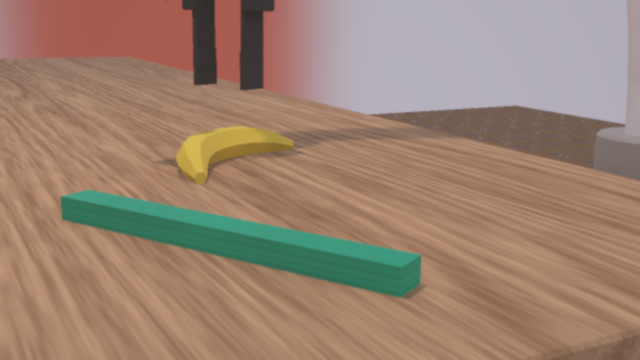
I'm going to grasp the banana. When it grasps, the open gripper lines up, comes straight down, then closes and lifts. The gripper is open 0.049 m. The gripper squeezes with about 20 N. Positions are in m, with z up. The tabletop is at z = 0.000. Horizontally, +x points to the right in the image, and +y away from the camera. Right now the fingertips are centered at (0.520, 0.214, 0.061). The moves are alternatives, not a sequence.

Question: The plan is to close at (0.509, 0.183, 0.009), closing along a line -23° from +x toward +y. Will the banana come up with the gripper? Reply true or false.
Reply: true

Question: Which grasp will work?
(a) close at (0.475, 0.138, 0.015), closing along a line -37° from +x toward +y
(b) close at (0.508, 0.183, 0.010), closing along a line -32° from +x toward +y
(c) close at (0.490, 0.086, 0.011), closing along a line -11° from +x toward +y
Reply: (b)

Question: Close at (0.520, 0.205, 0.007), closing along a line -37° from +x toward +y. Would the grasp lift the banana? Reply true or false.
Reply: true
